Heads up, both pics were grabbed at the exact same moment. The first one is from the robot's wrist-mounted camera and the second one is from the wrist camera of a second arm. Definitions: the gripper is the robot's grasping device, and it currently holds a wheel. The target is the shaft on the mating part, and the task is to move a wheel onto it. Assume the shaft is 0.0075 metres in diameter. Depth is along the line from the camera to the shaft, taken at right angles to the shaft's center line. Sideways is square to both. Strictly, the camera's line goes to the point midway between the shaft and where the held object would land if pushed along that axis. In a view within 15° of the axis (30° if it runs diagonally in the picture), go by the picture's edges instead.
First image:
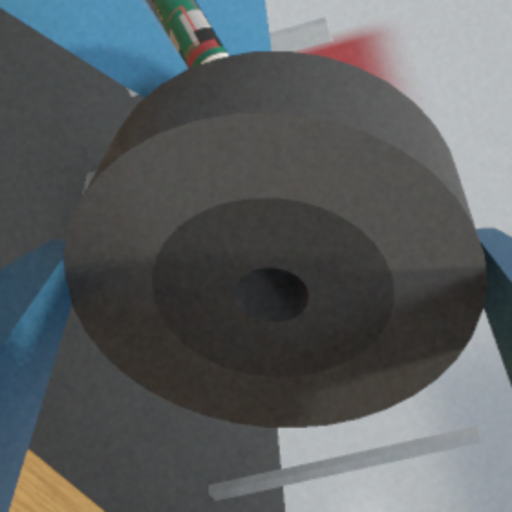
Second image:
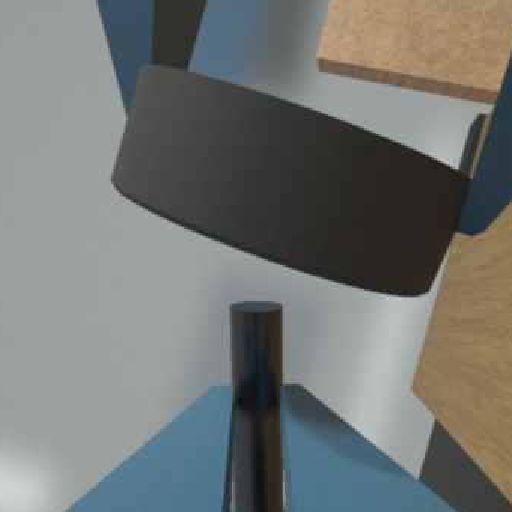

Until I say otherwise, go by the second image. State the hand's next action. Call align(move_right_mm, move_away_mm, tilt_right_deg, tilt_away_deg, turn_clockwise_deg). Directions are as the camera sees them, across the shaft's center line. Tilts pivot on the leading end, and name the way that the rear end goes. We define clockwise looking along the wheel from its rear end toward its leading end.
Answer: align(-1.9, 0.2, -20, 3, 0)

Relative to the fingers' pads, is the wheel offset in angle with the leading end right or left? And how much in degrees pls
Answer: Left, 5°
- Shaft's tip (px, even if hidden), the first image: [273, 168]
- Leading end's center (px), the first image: [280, 210]
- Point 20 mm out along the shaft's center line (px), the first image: [320, 249]
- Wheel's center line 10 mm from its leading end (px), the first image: [274, 266]
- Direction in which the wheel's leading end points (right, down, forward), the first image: [0.06, -0.49, 0.87]
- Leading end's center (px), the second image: [269, 235]
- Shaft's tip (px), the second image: [256, 305]
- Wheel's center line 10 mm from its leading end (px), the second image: [295, 163]
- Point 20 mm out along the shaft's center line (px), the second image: [254, 159]
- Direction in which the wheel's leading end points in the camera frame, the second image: [-0.33, 0.92, 0.23]
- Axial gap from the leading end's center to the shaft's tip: 0.0099 m
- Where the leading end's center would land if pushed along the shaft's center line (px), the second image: [270, 306]
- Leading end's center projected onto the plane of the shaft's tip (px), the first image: [260, 174]
